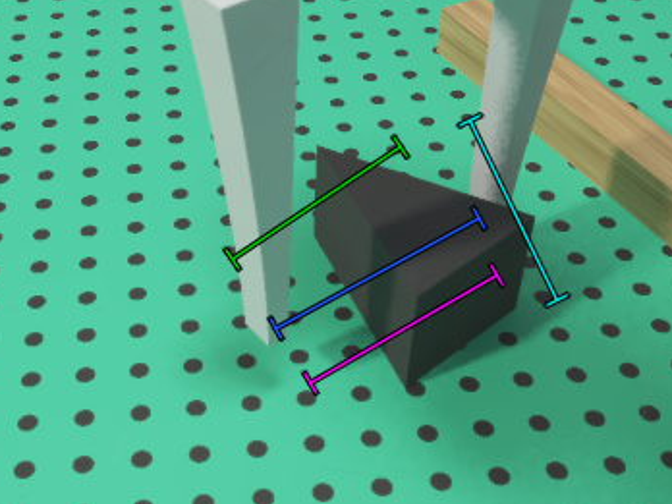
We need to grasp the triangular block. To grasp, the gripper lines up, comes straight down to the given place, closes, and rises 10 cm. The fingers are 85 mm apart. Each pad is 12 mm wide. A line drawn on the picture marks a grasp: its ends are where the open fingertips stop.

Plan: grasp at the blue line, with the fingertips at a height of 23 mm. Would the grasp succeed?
Yes.
